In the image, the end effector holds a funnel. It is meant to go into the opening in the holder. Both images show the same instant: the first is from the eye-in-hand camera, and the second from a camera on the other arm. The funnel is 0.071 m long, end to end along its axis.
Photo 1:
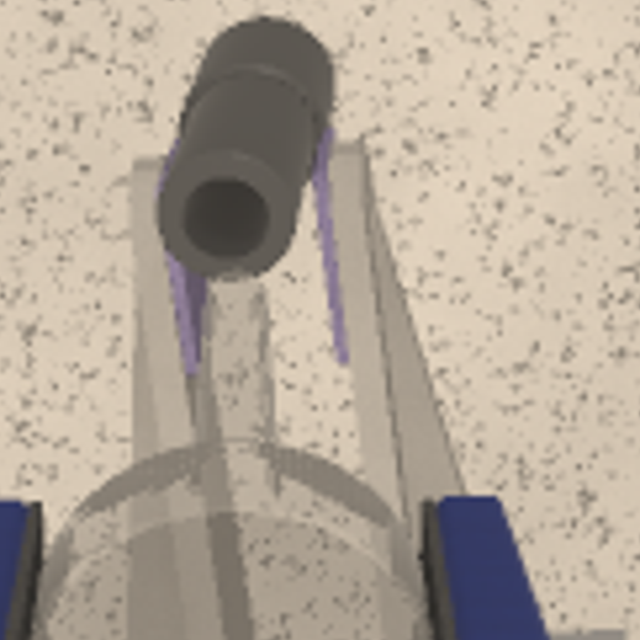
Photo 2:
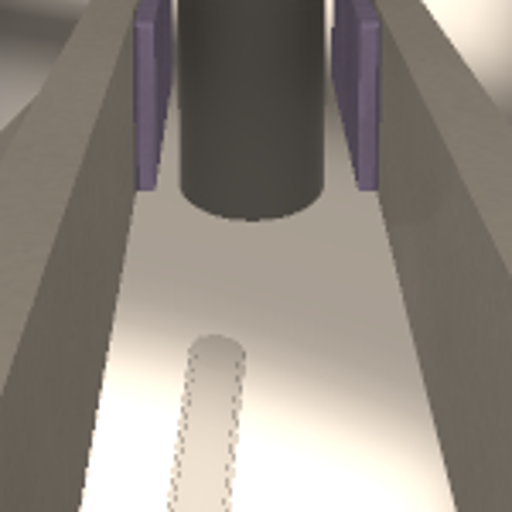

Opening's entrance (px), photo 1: (225, 218)
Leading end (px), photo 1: (236, 298)
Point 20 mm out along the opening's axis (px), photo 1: (205, 286)
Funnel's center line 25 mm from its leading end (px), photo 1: (235, 404)
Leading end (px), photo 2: (217, 352)
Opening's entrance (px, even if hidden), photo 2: (251, 184)
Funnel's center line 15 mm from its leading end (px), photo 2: (205, 454)
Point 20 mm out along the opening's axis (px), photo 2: (250, 325)
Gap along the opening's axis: 23.8 mm
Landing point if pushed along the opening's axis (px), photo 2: (217, 184)
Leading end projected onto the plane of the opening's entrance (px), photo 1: (258, 216)
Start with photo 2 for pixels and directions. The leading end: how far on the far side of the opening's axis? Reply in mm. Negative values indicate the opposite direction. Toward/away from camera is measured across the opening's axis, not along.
-0.1
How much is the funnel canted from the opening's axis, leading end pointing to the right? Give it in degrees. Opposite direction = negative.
7
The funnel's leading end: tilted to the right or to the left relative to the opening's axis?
Right
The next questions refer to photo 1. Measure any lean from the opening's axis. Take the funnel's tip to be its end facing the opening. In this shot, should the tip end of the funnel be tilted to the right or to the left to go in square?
It should be tilted to the right.
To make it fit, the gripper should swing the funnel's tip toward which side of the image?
Right
